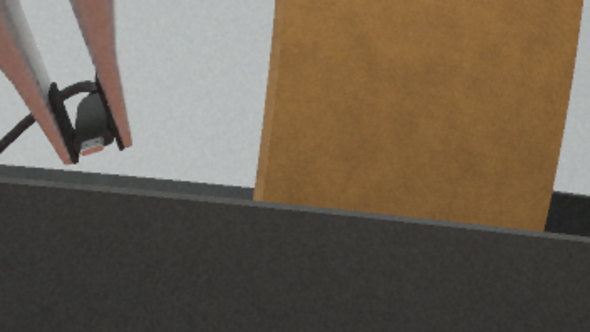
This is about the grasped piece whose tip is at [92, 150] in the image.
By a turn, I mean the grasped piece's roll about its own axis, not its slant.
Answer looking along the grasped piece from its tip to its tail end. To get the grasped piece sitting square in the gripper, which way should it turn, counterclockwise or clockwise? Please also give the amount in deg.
0°
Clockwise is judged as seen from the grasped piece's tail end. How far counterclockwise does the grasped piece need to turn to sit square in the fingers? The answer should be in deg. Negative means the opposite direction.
0
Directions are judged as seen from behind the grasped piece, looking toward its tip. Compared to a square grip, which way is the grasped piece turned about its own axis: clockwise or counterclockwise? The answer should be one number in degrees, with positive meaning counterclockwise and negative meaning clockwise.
0
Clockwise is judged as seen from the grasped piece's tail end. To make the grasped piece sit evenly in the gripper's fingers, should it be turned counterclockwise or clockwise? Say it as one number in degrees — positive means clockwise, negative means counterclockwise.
0
